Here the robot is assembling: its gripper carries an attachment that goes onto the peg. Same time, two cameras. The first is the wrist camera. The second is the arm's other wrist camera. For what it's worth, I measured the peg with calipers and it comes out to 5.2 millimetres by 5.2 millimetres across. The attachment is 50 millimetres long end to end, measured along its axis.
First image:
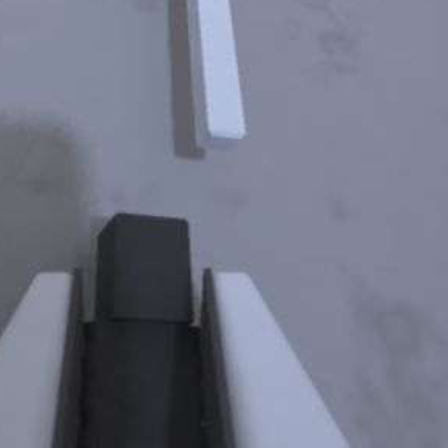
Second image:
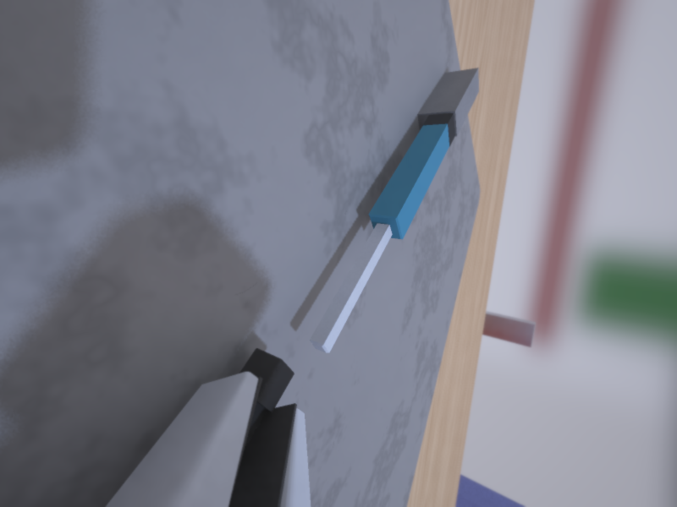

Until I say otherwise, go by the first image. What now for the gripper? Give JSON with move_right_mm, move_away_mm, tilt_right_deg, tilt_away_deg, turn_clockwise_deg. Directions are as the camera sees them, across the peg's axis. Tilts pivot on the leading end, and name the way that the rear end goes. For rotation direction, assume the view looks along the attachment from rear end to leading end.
{"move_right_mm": 10.7, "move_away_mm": -0.1, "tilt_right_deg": 0, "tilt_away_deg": 0, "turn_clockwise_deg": -3}

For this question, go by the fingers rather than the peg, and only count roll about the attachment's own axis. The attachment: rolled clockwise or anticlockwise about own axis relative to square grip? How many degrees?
17° clockwise

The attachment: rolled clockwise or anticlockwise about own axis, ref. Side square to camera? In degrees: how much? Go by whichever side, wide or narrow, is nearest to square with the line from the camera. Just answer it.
17° clockwise

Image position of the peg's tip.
[220, 143]

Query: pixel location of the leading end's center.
[141, 226]

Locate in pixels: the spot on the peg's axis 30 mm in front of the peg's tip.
[247, 424]

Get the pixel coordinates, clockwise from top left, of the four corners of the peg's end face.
[211, 135], [240, 139], [229, 151], [201, 148]

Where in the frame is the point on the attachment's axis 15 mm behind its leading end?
[142, 371]

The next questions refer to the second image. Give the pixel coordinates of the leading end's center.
[275, 360]

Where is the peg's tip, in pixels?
[318, 347]

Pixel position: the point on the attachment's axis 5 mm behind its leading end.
[265, 377]

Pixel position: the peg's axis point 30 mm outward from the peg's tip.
[260, 452]

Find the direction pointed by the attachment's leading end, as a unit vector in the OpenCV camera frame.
[0.46, -0.73, 0.52]

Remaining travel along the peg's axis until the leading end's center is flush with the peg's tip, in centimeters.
1.05 cm

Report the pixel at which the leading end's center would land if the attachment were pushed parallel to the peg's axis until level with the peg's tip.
[296, 327]

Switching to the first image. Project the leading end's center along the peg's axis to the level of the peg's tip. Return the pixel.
[141, 146]
